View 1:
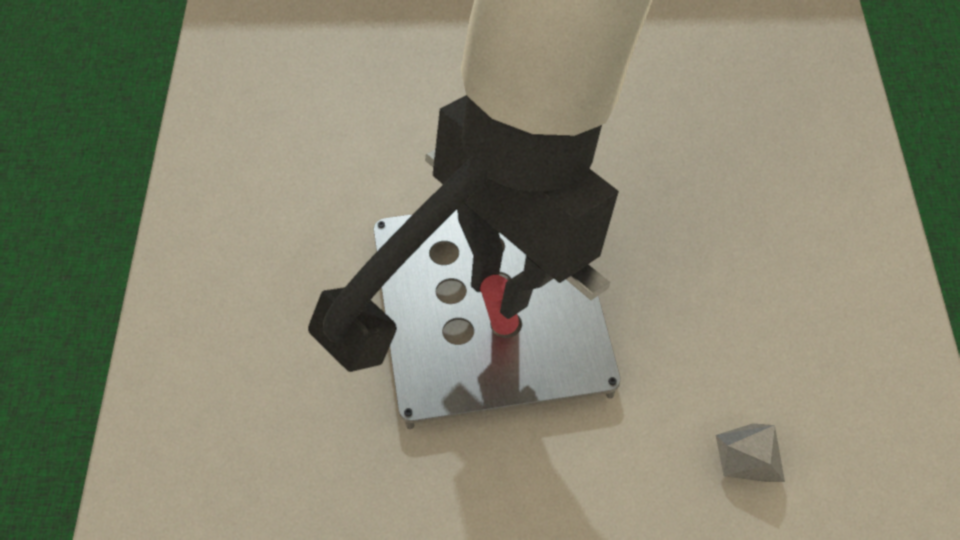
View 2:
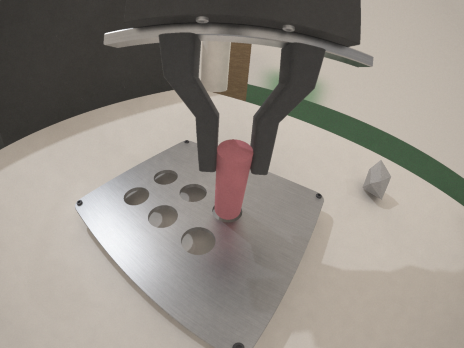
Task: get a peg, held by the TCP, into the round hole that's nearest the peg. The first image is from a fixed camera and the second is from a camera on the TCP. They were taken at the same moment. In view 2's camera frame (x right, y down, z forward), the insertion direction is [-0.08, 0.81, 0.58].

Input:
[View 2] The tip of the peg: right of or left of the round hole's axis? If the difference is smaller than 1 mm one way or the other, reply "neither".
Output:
neither

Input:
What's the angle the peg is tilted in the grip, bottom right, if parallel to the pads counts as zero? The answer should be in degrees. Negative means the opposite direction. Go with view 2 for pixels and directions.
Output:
-1

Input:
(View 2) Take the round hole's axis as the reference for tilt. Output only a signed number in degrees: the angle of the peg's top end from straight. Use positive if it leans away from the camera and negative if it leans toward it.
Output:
-10

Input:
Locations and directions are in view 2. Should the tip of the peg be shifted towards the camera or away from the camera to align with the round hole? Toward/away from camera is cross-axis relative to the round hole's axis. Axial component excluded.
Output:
away

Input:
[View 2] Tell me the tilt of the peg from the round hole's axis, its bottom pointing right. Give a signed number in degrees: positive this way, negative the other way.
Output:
-1
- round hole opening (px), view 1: (506, 324)
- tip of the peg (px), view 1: (504, 322)
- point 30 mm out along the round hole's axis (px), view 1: (506, 297)
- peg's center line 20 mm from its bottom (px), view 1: (500, 308)
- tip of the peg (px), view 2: (227, 208)
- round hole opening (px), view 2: (227, 211)
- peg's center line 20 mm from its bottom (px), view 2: (230, 188)
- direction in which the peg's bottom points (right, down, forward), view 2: [-0.09, 0.69, 0.72]
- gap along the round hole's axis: 4 mm
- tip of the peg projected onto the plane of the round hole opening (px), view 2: (227, 212)
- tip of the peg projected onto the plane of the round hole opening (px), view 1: (504, 325)
